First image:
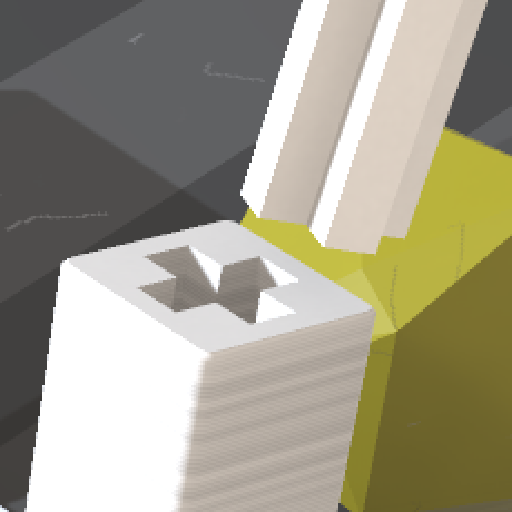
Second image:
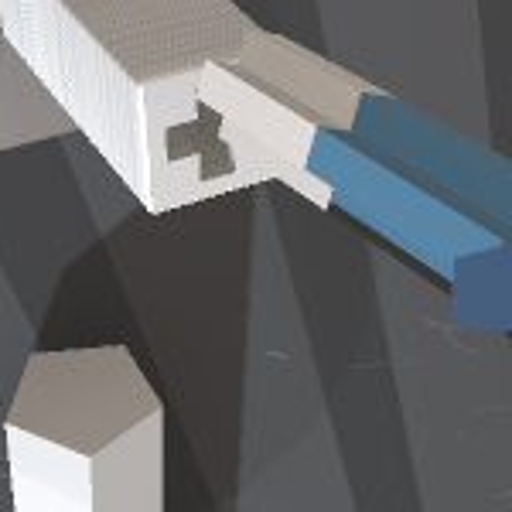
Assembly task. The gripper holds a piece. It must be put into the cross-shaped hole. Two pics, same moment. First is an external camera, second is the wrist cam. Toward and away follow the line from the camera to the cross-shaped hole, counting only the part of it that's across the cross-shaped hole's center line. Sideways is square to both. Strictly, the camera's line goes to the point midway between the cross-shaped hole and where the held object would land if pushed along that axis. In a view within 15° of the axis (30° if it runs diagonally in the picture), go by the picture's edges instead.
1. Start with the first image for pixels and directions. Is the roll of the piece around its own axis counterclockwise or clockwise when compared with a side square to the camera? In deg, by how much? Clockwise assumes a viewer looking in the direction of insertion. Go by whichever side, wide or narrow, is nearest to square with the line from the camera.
Counterclockwise, 26°
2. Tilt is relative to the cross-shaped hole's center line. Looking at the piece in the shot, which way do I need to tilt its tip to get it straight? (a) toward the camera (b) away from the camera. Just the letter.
b
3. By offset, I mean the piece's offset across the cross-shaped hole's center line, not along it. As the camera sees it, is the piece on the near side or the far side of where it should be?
the far side
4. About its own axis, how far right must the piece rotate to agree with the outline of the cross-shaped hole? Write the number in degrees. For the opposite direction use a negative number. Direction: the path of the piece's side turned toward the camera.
23
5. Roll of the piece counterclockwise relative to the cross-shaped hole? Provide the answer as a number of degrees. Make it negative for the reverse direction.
-23
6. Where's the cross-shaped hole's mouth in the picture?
(218, 284)
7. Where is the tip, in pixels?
(322, 216)
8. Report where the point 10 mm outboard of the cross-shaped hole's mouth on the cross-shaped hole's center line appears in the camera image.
(240, 155)
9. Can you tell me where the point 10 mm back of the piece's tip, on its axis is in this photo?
(366, 87)
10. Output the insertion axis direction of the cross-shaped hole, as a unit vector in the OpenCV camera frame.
[-0.09, 0.83, 0.56]
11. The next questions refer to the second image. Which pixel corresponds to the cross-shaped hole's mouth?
(216, 131)
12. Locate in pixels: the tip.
(249, 85)
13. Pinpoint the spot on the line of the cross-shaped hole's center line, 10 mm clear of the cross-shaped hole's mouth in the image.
(260, 177)
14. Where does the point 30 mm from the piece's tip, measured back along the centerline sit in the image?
(419, 190)
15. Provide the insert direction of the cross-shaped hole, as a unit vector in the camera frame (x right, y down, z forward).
[-0.53, -0.53, 0.66]
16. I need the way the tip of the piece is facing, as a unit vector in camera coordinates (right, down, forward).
[-0.56, -0.39, 0.73]
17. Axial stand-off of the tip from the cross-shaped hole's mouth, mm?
4.6 mm
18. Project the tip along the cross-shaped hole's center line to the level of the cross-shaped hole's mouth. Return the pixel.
(228, 66)
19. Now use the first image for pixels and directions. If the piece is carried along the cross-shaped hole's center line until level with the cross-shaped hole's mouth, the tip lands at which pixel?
(312, 274)
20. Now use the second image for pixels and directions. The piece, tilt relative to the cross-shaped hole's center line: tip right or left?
Left
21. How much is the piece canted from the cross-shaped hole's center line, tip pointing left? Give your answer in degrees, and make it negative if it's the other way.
7
